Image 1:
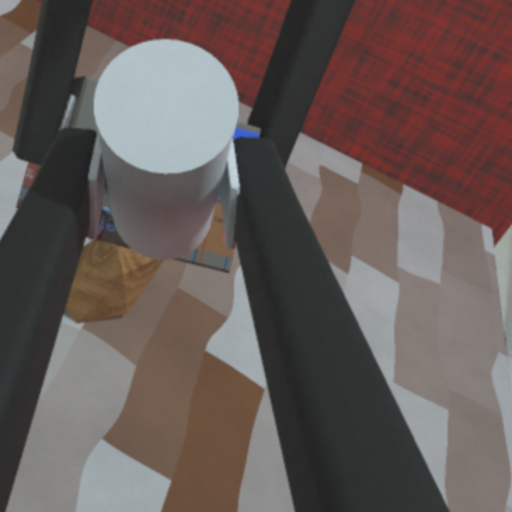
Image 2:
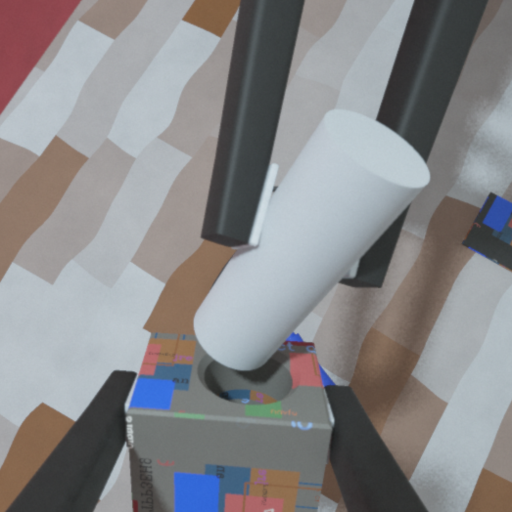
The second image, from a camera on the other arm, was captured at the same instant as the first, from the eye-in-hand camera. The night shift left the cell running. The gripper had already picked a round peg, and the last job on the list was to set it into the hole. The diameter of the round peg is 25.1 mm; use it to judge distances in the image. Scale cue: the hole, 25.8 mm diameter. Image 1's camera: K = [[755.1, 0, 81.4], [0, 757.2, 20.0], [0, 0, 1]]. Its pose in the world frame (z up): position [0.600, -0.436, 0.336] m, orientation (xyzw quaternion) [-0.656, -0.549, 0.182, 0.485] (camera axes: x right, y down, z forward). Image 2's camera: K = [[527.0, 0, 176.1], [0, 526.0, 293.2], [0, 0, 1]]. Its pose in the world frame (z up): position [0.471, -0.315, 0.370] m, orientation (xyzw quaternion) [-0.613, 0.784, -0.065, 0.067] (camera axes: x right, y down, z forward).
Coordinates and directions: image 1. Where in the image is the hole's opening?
(139, 174)

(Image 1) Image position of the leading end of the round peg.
(161, 208)

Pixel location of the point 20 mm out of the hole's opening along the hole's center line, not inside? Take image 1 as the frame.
(166, 180)

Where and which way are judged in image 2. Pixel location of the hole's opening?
(248, 371)

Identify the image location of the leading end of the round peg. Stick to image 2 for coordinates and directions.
(232, 333)

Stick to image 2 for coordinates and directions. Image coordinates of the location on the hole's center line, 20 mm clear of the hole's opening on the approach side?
(252, 311)

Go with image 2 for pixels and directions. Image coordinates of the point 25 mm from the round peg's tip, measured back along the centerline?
(274, 279)

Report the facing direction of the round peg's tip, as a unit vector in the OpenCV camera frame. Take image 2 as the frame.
[-0.36, 0.62, 0.69]

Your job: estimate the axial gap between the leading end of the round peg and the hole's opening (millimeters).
8.3

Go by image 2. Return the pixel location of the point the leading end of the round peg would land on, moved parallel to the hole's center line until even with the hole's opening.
(231, 357)

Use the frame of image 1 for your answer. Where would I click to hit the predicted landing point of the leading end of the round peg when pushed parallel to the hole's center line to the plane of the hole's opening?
(150, 205)

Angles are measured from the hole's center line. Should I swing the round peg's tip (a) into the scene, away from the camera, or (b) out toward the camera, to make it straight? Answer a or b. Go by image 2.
b

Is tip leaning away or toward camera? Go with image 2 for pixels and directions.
away

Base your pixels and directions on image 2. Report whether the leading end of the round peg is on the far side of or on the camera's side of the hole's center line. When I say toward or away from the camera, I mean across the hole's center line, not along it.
Far side

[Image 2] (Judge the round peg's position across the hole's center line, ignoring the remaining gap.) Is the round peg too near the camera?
No

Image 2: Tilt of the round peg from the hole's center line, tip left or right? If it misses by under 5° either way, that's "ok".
Left

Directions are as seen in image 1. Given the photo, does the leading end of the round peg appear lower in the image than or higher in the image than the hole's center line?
Lower

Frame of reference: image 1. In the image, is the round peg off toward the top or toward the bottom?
Bottom

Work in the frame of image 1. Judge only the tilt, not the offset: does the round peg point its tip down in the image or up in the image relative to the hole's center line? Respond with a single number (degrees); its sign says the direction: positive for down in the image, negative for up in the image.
+16

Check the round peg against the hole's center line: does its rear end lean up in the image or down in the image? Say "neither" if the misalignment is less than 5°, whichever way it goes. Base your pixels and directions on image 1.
Up
